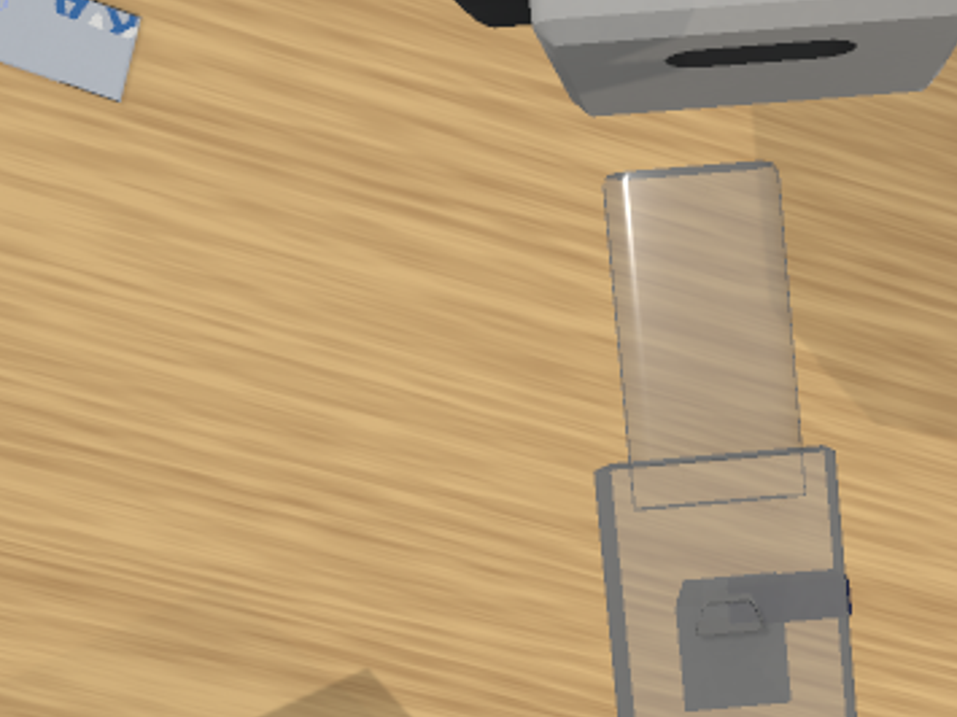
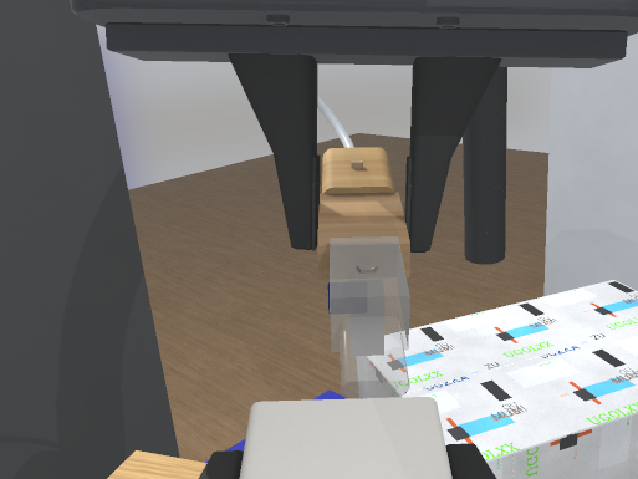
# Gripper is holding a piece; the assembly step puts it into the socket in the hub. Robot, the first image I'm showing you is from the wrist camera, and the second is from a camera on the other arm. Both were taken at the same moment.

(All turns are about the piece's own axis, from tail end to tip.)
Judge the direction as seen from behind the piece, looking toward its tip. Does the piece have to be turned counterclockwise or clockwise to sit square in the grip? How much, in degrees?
counterclockwise, 1 degree
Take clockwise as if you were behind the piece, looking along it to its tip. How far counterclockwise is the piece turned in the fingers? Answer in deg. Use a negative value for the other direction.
-1
